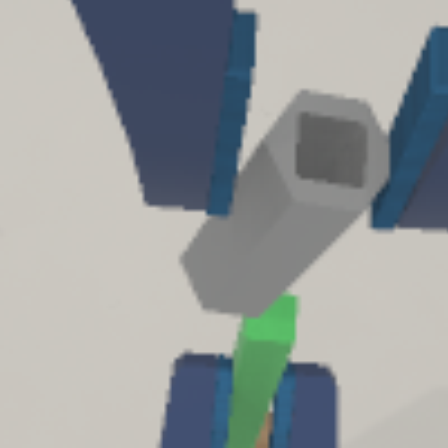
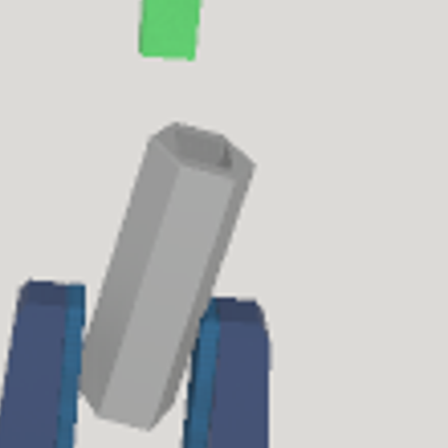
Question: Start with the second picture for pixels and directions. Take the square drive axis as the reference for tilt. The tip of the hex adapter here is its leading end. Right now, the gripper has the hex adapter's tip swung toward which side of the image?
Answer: Right

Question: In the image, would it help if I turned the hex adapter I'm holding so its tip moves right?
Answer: No

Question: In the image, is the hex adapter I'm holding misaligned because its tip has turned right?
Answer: Yes

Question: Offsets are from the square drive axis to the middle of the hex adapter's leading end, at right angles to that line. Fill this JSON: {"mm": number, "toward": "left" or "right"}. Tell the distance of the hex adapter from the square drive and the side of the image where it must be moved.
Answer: {"mm": 5.5, "toward": "left"}

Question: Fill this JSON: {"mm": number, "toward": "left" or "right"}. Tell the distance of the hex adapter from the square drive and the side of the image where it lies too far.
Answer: {"mm": 5.5, "toward": "right"}

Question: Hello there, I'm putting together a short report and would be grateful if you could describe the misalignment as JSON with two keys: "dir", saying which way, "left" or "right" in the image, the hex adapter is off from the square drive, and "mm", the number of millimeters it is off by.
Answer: {"dir": "right", "mm": 5.5}

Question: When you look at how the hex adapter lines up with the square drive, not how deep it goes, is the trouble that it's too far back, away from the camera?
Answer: Yes
